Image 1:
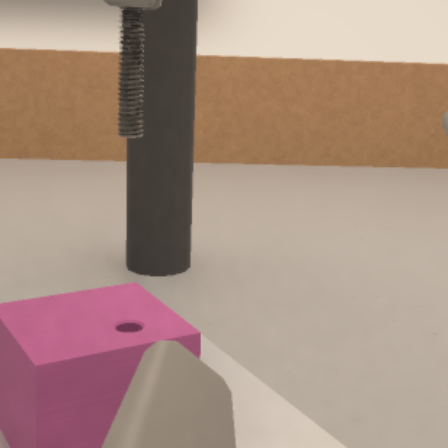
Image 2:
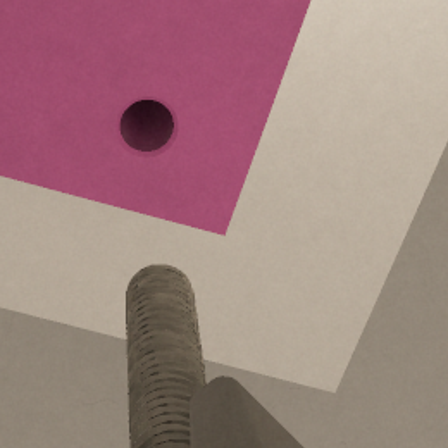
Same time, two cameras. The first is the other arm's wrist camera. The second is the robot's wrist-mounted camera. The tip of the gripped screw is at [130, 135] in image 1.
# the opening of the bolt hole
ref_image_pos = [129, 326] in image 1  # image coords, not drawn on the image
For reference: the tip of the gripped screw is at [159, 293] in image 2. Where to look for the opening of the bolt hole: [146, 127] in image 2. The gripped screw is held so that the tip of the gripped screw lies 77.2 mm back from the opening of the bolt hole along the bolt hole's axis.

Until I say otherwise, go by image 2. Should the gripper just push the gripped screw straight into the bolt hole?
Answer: Yes. It's lined up and straight, so push it straight in.
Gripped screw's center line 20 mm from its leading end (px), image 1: [130, 83]
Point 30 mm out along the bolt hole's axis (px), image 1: [129, 254]
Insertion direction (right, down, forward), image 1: [-0.04, 0.98, 0.20]
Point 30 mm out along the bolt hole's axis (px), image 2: [151, 179]
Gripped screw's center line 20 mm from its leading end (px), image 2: [165, 360]
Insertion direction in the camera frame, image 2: [0.03, -0.48, 0.88]
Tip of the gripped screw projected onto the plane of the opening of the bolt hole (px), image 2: [145, 126]
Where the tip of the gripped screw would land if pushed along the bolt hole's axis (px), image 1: [128, 326]

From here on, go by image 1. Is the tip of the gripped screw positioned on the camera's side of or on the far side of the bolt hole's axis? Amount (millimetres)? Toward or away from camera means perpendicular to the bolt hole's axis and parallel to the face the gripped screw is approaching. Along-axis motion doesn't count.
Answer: 0.1 mm to the camera's side
